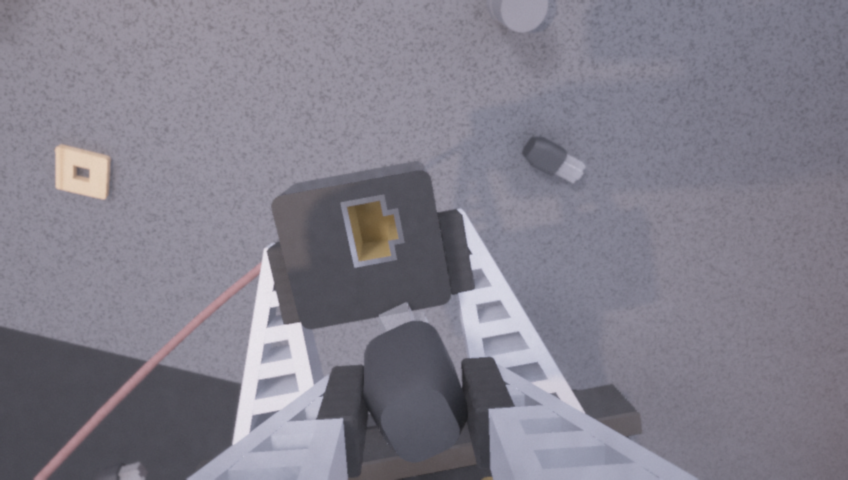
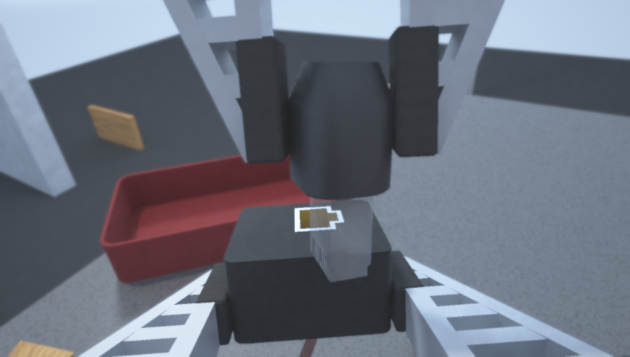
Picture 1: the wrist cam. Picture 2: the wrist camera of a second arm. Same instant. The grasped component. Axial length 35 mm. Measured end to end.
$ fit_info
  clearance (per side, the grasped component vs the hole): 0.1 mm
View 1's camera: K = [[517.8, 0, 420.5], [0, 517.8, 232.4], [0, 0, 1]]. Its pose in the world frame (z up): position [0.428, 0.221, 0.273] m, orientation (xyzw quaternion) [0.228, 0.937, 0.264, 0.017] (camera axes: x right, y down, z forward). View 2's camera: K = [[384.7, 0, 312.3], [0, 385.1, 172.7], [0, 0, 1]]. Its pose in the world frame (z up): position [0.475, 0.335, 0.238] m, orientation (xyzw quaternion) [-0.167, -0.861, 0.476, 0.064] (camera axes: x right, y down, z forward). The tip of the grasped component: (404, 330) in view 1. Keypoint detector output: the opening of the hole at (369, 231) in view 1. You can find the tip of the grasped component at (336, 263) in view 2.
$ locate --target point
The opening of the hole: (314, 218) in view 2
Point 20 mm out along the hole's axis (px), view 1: (363, 259)
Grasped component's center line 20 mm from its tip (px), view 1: (412, 376)
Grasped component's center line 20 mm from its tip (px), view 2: (338, 155)
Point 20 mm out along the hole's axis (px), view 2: (309, 134)
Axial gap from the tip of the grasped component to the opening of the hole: 0.5 mm
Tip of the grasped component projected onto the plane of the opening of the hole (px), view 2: (336, 265)
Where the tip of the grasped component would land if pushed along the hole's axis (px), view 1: (404, 329)
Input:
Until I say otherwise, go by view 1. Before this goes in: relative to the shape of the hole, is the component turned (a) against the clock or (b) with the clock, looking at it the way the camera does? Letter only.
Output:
a
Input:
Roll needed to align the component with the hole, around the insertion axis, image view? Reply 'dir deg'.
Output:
cw 14.4
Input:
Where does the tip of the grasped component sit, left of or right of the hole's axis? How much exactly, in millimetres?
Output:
8.2 mm right
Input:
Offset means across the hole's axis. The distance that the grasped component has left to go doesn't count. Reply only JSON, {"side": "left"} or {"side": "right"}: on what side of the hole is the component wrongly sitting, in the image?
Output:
{"side": "right"}
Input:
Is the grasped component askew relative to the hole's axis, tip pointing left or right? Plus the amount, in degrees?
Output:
3.0 degrees left
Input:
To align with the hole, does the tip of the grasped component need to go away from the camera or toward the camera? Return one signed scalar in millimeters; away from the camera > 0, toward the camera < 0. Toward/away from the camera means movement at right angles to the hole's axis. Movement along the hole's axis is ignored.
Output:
-21.5
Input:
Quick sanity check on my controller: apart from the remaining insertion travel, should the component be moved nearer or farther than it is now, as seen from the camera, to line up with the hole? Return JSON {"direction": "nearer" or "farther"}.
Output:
{"direction": "nearer"}
